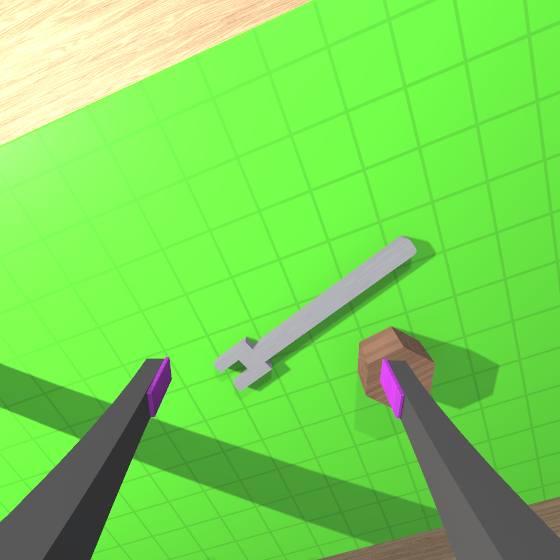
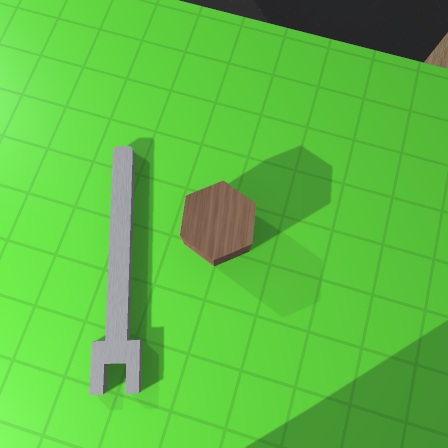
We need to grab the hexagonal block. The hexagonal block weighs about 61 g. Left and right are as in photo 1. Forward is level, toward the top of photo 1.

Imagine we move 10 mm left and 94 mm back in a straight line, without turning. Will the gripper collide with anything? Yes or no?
No
